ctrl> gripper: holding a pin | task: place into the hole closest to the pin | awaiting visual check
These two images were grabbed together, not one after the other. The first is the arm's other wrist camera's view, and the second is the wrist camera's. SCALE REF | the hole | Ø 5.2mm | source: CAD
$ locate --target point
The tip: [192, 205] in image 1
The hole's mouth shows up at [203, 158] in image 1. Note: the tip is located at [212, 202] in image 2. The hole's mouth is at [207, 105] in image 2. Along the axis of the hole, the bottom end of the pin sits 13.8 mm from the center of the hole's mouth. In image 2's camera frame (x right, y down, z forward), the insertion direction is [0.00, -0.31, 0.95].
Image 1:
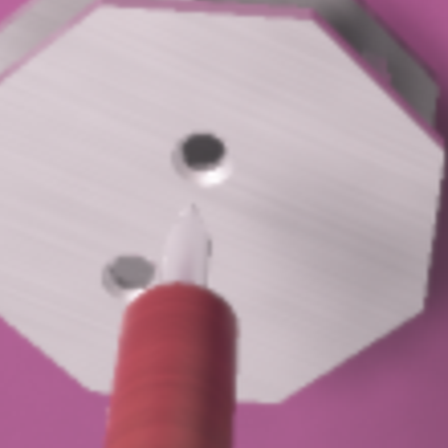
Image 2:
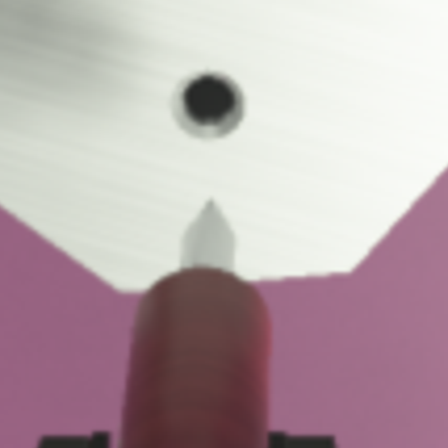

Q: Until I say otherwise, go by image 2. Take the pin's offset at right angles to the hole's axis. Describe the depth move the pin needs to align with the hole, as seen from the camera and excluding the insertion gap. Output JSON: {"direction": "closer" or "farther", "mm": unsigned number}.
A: {"direction": "closer", "mm": 3.5}
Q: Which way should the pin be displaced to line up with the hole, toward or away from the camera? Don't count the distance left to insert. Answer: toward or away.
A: toward
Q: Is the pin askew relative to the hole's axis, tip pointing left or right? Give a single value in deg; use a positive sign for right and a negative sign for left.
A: -0.8
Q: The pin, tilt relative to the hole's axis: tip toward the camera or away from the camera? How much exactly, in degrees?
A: Toward, 2.9°
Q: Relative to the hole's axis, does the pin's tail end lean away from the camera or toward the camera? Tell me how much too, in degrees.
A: Away, 2.9°
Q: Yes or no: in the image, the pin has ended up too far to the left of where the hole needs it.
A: No
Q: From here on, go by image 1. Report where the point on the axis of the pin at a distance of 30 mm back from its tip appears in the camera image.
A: [174, 389]
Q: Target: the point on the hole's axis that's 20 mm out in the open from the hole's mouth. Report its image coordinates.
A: [193, 271]
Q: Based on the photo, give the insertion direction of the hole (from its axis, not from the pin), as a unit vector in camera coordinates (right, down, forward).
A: [0.02, -0.52, 0.85]
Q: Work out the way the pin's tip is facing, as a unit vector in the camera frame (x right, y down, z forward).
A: [0.02, -0.48, 0.88]
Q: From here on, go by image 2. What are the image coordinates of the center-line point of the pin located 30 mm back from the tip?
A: [198, 386]
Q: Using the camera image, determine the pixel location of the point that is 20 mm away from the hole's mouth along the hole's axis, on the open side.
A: [197, 195]
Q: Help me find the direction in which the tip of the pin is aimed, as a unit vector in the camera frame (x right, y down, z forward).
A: [-0.01, -0.36, 0.93]
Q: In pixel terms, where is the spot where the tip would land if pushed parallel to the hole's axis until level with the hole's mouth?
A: [218, 140]
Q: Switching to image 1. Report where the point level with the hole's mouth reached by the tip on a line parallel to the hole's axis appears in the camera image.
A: [199, 130]
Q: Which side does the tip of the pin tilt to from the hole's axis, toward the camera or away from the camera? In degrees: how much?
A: Away, 3.0°
